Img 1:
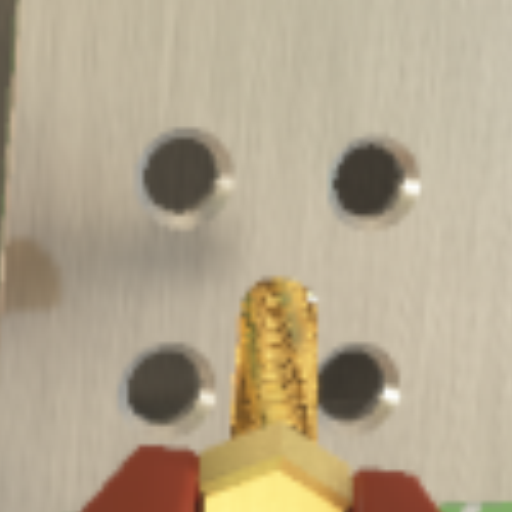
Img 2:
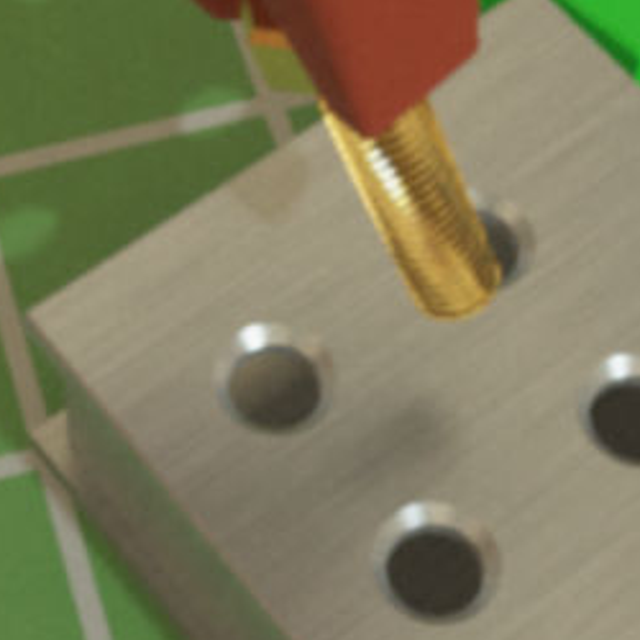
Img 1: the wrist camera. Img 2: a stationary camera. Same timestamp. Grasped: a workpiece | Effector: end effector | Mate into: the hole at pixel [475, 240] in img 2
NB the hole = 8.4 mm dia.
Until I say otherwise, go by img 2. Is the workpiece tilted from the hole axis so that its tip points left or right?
right

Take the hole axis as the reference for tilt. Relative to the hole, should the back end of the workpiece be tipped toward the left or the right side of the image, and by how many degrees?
Toward the right side, 21 degrees

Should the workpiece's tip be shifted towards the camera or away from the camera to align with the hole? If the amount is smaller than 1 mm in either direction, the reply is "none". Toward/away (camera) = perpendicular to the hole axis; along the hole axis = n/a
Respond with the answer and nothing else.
away
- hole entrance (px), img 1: [184, 178]
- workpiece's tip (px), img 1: [278, 310]
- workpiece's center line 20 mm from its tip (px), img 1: [274, 410]
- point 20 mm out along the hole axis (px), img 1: [235, 217]
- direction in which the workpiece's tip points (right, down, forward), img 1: [0.00, -0.31, 0.95]
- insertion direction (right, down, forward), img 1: [-0.31, -0.12, 0.94]
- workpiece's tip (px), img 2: [456, 284]
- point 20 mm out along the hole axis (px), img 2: [503, 118]
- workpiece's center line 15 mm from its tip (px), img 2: [409, 179]
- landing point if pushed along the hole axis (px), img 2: [439, 361]
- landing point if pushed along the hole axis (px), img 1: [241, 277]

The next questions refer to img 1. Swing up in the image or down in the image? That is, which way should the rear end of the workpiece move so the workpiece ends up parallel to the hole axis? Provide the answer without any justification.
up

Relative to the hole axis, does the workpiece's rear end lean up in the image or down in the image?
down
